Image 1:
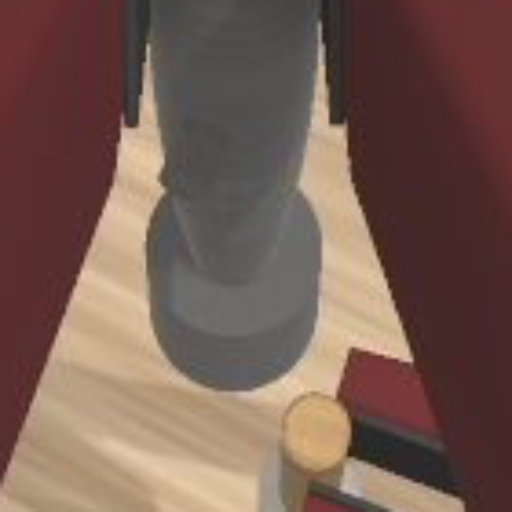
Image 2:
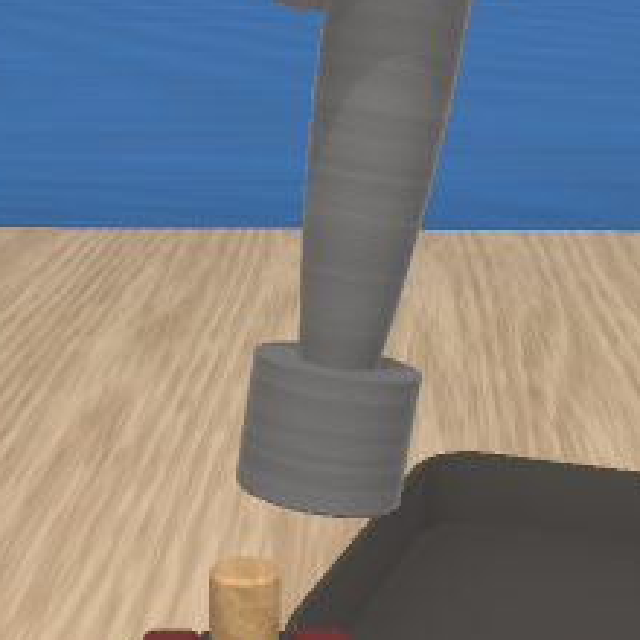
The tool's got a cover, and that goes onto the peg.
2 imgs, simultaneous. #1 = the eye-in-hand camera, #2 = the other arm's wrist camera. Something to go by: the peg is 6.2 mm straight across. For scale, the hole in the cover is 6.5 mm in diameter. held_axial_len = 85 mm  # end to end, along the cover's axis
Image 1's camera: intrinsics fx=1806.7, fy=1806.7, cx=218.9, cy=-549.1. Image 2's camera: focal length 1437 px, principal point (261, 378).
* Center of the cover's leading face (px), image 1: (233, 304)
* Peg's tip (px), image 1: (315, 429)
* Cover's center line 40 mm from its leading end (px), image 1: (234, 84)
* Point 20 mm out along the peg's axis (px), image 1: (321, 379)
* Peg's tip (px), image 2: (245, 567)
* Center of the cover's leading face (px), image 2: (316, 491)
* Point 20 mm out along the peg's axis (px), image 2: (244, 338)
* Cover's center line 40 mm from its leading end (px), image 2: (389, 48)
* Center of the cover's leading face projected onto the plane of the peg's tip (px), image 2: (316, 526)
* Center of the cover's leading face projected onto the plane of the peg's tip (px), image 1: (234, 313)

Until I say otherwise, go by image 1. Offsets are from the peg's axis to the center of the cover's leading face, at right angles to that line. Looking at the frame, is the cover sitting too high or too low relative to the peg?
Too high

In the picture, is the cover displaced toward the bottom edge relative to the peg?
No

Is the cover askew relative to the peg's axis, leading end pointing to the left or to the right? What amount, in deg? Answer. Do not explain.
Left, 1°

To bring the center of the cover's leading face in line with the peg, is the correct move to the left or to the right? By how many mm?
Right, 7.2 mm

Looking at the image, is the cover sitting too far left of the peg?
Yes

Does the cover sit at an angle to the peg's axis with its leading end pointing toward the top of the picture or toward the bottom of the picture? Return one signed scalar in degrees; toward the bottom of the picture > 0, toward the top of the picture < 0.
9

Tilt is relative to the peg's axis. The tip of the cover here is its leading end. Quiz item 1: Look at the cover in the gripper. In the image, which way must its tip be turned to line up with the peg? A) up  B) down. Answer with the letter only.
A

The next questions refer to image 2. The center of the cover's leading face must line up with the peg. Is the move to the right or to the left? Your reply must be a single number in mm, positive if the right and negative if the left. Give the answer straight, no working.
-6.3
